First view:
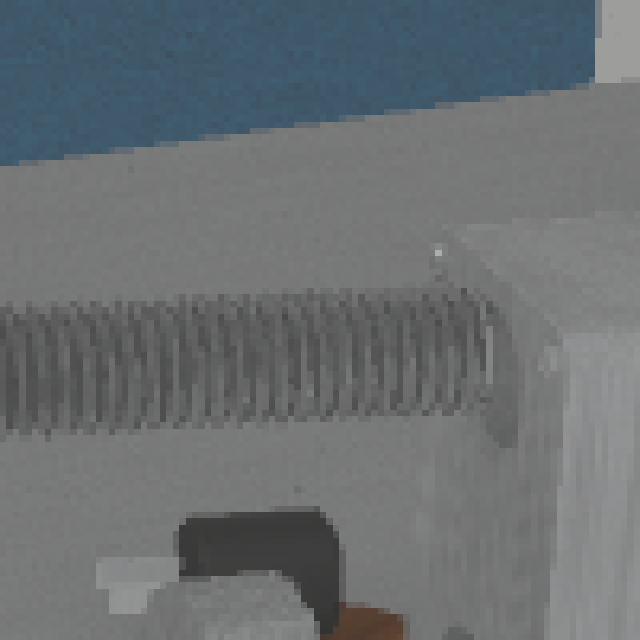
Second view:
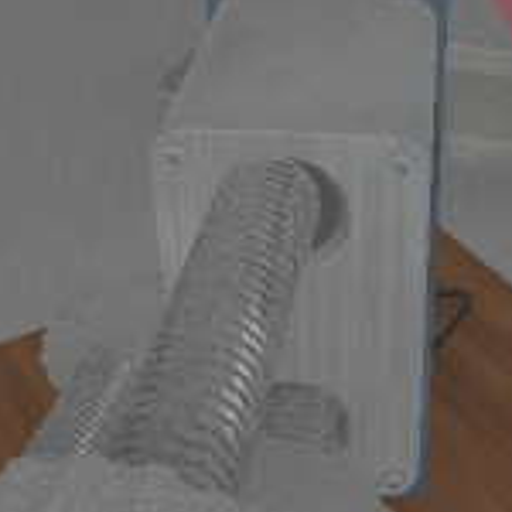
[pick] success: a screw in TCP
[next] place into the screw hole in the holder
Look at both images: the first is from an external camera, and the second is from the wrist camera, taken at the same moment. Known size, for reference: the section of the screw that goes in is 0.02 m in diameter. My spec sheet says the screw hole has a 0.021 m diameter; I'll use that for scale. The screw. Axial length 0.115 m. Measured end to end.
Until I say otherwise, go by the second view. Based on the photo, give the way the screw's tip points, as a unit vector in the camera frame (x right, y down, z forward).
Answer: [0.11, -0.52, 0.85]

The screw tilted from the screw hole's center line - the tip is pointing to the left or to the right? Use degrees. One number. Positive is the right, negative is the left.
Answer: 3

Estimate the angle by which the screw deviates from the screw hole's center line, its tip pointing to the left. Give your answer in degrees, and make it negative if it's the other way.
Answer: -3

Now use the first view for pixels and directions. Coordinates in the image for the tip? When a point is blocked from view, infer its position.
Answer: (474, 347)

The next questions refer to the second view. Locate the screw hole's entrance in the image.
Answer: (286, 214)

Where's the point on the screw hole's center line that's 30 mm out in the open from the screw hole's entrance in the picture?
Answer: (264, 306)

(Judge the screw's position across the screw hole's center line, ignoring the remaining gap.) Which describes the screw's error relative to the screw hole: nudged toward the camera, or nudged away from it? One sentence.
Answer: It's nudged toward the camera.

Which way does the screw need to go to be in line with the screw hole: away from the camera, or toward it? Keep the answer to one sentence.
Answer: It needs to go away from the camera.

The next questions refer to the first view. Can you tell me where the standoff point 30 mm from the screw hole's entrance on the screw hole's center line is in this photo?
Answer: (301, 398)

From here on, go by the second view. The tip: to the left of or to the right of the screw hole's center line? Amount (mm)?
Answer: 4 mm left

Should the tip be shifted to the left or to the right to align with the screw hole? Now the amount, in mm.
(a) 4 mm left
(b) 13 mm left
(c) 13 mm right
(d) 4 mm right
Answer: d

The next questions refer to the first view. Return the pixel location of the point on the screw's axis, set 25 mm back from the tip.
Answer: (316, 355)

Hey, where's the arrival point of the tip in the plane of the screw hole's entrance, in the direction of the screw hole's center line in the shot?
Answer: (484, 346)

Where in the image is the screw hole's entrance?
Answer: (489, 381)

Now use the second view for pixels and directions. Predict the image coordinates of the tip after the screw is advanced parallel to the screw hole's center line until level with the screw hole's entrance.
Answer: (272, 193)

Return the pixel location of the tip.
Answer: (271, 197)

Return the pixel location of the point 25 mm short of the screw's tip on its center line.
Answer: (244, 270)

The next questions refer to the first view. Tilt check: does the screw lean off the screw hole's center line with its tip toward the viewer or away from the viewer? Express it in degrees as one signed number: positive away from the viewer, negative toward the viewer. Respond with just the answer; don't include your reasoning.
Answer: -2

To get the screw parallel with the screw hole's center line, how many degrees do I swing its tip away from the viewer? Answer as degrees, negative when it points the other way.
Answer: 2
